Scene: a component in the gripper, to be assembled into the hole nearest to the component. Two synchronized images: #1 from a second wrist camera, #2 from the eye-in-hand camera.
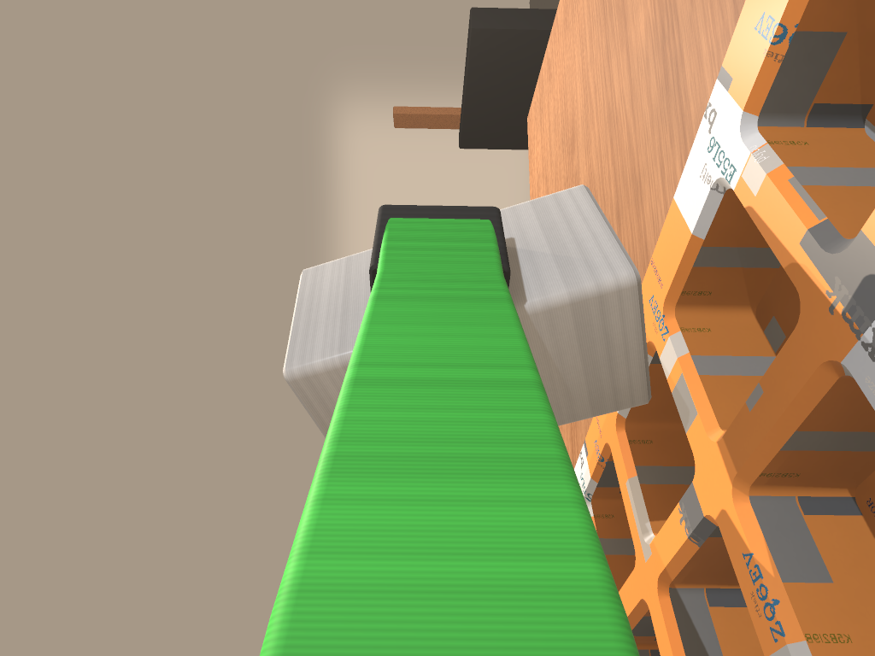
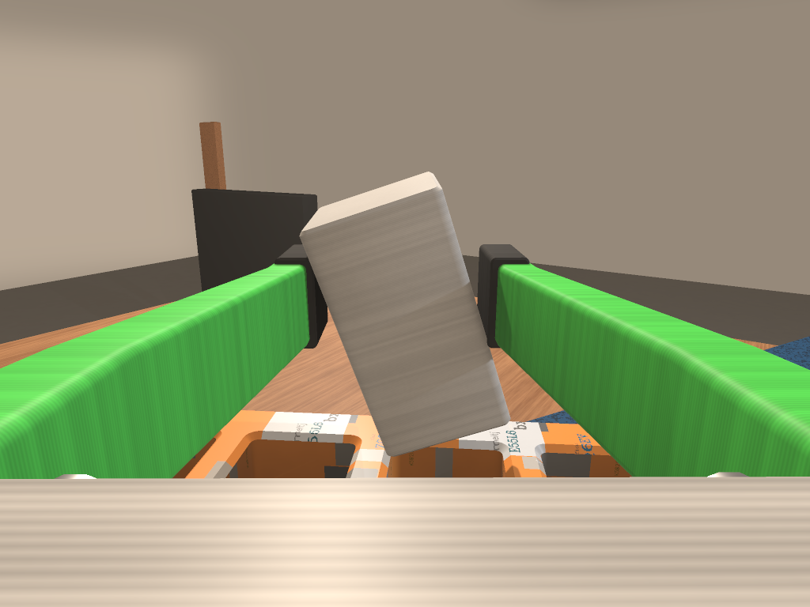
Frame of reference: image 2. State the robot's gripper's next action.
Tilt the component's rear end 18 degrees to the right and 6 degrees further from the camera, pivoting on its tip. Turn it 5 degrees clockwise, as seen from its rear end. Move the component 1 mm to the right and 6 mm nearer to the camera. Then guide it straight in.
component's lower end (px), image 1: (618, 290)
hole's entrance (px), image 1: (716, 310)
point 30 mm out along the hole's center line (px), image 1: (561, 307)
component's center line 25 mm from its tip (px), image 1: (498, 324)
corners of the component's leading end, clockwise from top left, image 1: (586, 184), (640, 274), (651, 400), (603, 301)
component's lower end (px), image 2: (443, 408)
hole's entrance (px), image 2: (446, 473)
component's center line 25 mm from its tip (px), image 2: (417, 333)
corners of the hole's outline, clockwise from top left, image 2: (392, 439), (502, 444), (514, 516), (378, 508)
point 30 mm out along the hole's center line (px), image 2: (448, 376)
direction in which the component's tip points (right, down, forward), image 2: [0.31, 0.89, 0.33]
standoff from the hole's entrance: 17 mm
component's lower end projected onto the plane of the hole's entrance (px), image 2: (442, 461)
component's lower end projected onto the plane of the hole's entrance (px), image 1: (703, 292)
